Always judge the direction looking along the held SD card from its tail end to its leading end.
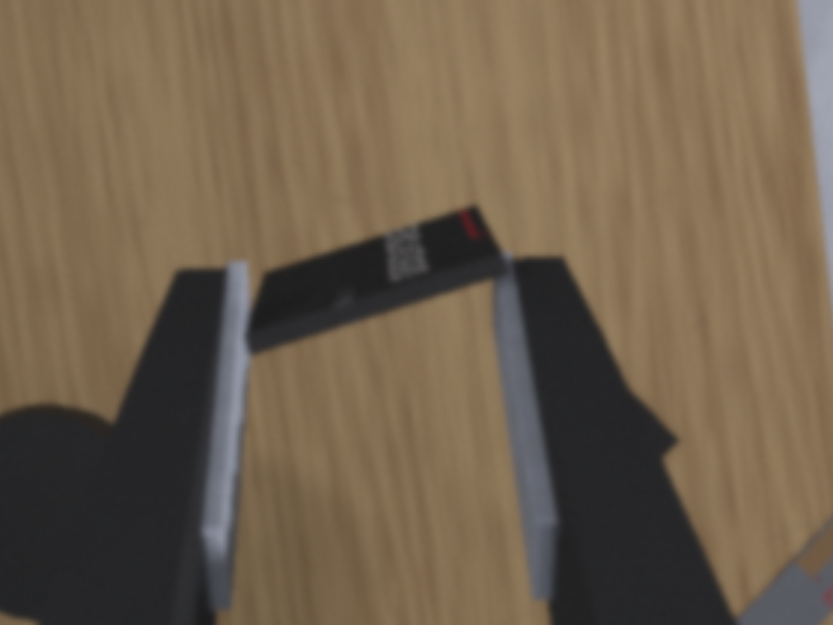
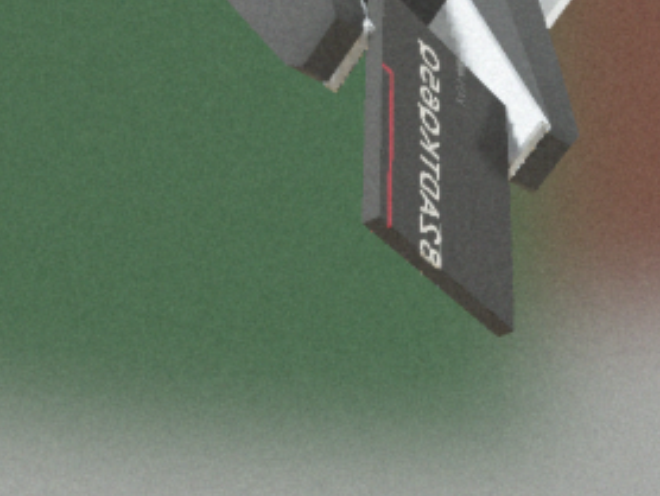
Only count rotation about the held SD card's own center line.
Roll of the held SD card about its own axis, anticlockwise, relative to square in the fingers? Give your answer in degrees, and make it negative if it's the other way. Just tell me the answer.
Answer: 15.9
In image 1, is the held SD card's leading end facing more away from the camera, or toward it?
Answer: away
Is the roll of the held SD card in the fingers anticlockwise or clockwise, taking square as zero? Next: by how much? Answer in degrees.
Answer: anticlockwise, 15.9 degrees
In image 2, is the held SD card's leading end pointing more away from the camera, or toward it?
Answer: toward
